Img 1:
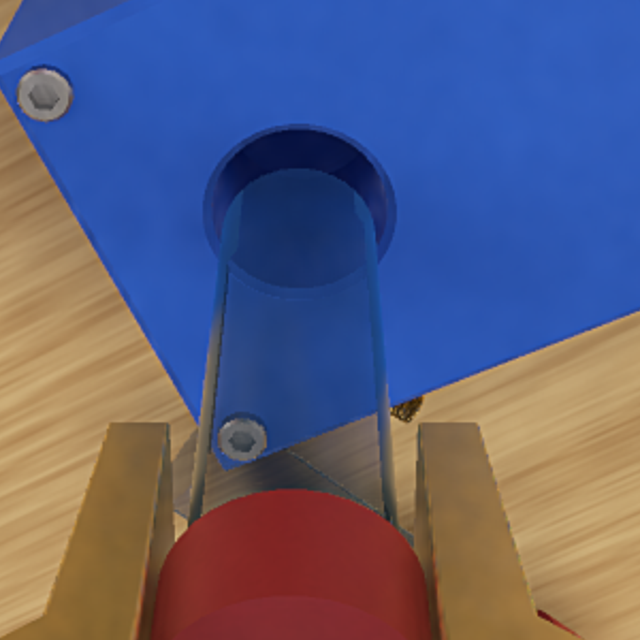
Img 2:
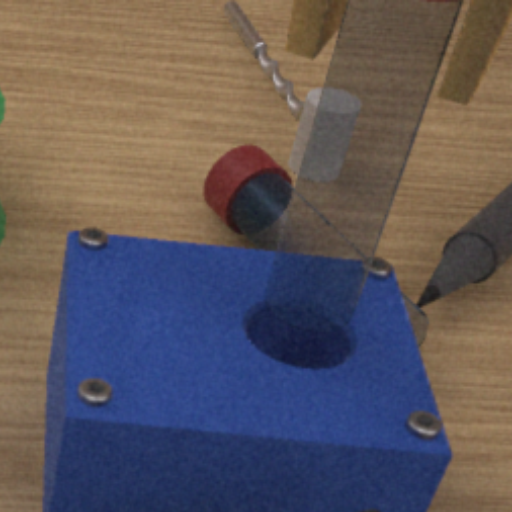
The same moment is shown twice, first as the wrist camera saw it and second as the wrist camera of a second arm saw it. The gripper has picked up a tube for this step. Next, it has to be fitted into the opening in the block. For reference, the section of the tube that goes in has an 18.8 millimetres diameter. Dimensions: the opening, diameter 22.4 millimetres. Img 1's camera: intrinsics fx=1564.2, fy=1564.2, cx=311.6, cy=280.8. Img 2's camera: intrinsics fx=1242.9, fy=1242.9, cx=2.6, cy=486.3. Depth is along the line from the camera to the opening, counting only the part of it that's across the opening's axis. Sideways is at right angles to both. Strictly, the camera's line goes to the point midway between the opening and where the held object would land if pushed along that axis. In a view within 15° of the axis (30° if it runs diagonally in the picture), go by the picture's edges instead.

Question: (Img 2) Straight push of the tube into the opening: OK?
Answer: Yes. It's lined up and straight, so slide it straight in.
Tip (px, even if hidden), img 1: (298, 235)
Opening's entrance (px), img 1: (299, 214)
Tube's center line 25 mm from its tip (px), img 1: (296, 336)
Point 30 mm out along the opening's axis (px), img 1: (296, 331)
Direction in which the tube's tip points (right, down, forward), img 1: [0.00, -0.46, 0.89]
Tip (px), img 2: (307, 307)
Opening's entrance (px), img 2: (299, 332)
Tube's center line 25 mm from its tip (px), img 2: (340, 202)
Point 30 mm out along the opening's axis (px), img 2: (338, 210)
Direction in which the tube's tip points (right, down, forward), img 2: [-0.09, 0.71, 0.69]
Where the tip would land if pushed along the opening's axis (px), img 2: (299, 333)
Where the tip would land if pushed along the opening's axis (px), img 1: (299, 211)
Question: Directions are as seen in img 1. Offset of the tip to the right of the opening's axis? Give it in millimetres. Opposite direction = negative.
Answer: -0.1
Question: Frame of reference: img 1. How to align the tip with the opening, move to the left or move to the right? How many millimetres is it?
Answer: 0.1 mm right
